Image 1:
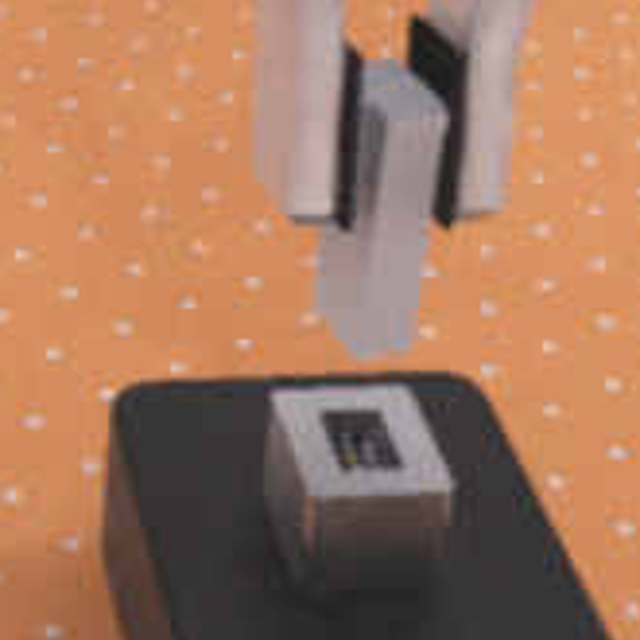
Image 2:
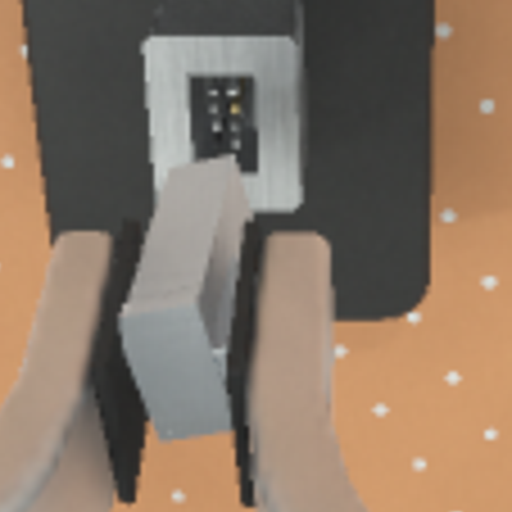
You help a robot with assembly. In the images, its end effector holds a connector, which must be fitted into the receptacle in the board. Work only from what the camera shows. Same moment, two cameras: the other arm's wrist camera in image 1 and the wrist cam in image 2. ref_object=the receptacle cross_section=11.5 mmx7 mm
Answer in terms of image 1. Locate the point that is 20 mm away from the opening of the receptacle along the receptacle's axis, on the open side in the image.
(381, 276)

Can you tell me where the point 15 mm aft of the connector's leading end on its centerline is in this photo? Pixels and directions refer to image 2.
(197, 289)

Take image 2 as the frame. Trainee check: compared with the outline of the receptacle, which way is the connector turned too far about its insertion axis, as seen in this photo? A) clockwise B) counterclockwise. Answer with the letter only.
B

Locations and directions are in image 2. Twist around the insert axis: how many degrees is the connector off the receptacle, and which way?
13°, counterclockwise

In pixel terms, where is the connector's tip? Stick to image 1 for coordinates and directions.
(360, 329)

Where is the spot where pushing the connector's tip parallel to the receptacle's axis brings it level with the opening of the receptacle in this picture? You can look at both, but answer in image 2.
(229, 155)

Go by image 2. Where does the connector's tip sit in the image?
(217, 208)

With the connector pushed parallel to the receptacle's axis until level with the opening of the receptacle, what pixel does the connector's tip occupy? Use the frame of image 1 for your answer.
(348, 421)

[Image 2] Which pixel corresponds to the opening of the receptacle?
(223, 125)

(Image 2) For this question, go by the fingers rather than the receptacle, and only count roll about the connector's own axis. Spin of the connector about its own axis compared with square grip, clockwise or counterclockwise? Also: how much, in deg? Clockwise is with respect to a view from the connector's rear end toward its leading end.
counterclockwise, 13°

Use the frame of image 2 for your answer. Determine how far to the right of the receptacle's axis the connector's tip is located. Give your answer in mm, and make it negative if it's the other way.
1.4

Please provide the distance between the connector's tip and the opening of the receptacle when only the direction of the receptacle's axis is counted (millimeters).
11.5 mm

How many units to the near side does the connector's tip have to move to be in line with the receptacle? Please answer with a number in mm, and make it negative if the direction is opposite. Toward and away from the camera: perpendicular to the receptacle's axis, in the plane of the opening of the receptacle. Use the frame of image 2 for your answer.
3.2

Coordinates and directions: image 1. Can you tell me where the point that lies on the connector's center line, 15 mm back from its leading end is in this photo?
(377, 205)

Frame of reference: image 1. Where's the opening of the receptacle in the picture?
(360, 439)
